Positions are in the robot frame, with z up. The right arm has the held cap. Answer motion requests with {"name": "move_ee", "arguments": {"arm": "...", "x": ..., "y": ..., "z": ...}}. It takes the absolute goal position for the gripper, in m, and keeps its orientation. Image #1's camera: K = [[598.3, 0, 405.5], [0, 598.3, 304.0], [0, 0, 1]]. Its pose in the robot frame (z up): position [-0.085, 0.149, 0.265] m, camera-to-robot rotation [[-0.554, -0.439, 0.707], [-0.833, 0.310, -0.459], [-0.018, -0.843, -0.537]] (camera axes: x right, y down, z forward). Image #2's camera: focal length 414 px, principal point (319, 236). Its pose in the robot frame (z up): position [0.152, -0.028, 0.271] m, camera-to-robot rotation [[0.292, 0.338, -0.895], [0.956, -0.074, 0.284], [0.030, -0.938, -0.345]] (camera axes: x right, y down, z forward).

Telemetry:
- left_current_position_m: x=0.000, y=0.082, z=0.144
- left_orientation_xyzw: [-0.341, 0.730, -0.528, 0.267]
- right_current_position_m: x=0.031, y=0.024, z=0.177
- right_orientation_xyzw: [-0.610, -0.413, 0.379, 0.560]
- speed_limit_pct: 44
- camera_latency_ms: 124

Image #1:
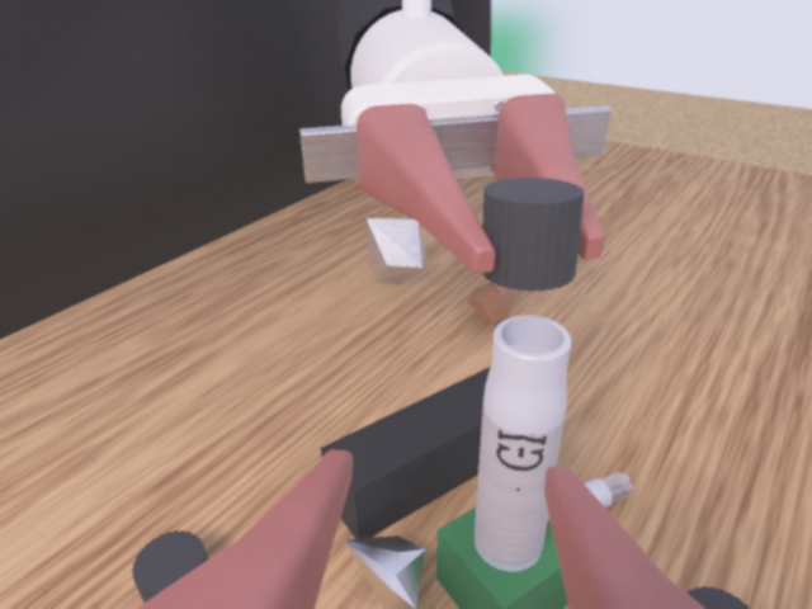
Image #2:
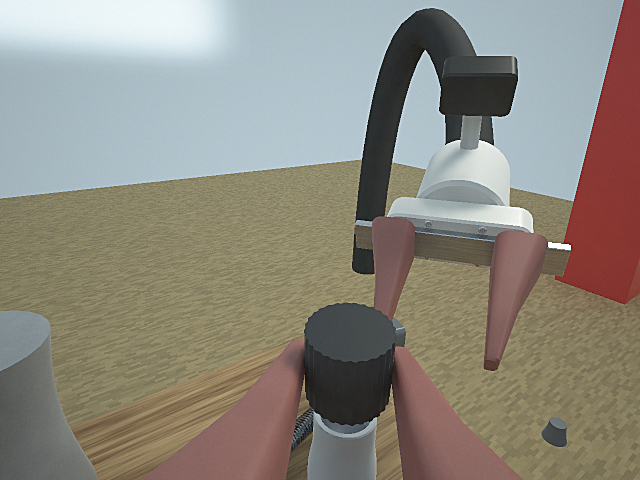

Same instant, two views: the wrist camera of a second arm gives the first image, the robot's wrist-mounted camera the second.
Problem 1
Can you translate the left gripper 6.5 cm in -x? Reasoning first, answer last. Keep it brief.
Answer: Now at x=0.000, y=0.082, z=0.144
Move by x=-0.065, y=0.000, z=0.000
x: 0.000 - 0.065 = -0.065
y: 0.082 + 0.000 = 0.082
z: 0.144 + 0.000 = 0.144
Final answer: {"name": "move_ee", "arguments": {"arm": "left", "x": -0.065, "y": 0.082, "z": 0.144}}
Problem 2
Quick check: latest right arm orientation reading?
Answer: [-0.610, -0.413, 0.379, 0.560]
